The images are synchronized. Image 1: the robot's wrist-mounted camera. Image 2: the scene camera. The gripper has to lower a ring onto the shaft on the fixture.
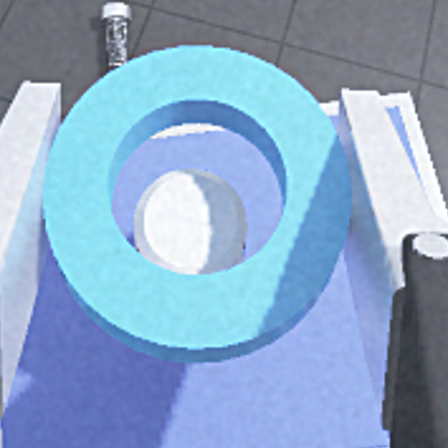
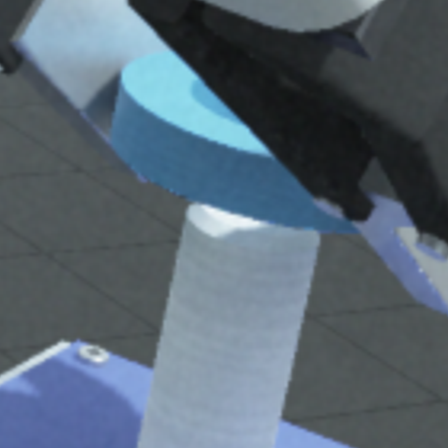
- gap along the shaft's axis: 7.2 mm
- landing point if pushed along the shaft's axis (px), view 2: (262, 216)
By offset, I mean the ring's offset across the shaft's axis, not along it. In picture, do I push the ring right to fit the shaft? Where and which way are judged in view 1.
No
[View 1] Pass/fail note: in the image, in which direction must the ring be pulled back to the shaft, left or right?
Left
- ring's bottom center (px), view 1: (197, 203)
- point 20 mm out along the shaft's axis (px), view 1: (191, 173)
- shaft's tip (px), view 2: (255, 213)
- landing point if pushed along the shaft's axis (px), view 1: (196, 219)
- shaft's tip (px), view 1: (190, 219)
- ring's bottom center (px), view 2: (272, 168)
